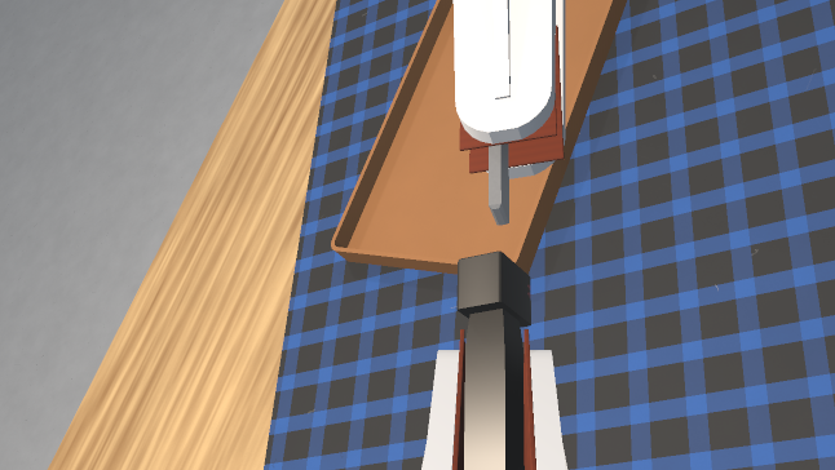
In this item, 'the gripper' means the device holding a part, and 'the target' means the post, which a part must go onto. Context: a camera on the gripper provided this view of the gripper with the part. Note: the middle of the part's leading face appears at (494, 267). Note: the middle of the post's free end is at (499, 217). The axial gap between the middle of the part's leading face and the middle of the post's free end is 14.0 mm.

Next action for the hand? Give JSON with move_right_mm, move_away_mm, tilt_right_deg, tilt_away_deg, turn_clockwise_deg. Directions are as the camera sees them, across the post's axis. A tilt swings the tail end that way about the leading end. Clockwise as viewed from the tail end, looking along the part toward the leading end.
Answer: {"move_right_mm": 0.8, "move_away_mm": 4.0, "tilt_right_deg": 0, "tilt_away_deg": -8, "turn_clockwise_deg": 12}

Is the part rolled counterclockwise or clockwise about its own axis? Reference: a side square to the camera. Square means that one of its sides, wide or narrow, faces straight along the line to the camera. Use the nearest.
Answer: Counterclockwise

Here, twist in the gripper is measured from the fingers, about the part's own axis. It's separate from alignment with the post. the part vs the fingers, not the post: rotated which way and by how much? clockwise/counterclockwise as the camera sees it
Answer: counterclockwise, 26°

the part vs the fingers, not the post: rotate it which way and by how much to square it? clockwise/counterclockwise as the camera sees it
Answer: clockwise, 26°
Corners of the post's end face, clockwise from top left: (492, 209), (498, 208), (505, 224), (499, 225)
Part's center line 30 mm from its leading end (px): (494, 432)
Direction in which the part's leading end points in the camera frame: [0.00, -0.93, 0.38]
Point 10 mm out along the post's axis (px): (499, 261)
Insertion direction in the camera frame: [0.00, -0.86, 0.51]
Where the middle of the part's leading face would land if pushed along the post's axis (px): (495, 204)
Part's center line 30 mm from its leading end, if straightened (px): (494, 423)
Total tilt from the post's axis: 8°
